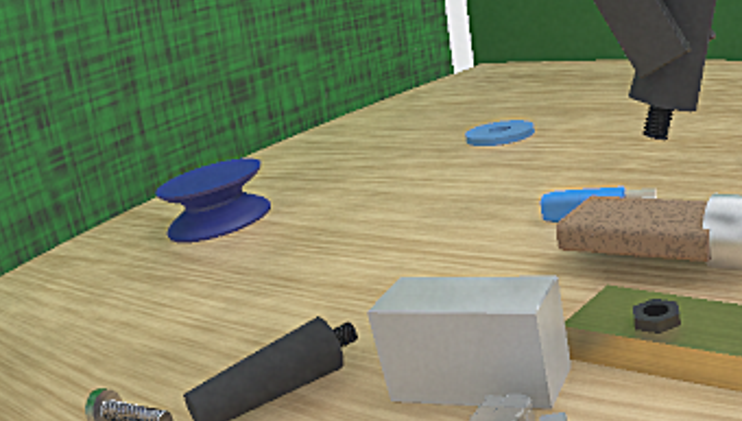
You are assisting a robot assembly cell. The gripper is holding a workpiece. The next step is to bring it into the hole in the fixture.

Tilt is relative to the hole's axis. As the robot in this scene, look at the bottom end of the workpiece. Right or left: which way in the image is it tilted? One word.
left
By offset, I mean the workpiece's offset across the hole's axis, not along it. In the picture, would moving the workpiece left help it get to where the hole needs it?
Yes
